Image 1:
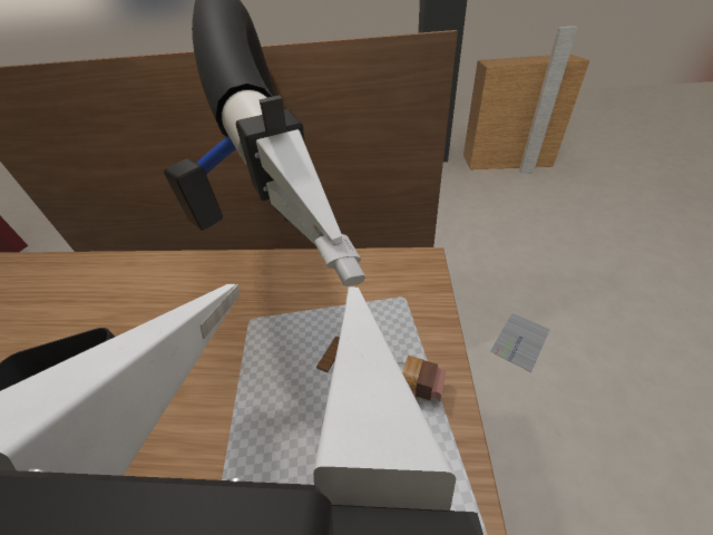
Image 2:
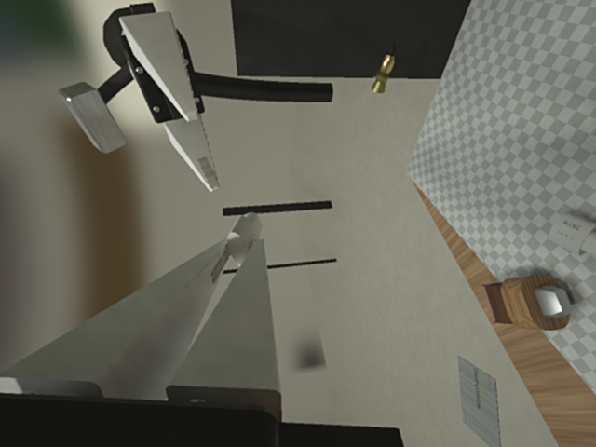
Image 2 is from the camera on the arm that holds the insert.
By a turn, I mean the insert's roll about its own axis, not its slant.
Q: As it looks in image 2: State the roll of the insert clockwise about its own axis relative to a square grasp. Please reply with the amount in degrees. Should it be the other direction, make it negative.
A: -18

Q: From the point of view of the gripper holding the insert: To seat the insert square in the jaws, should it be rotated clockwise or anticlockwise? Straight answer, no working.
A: Clockwise
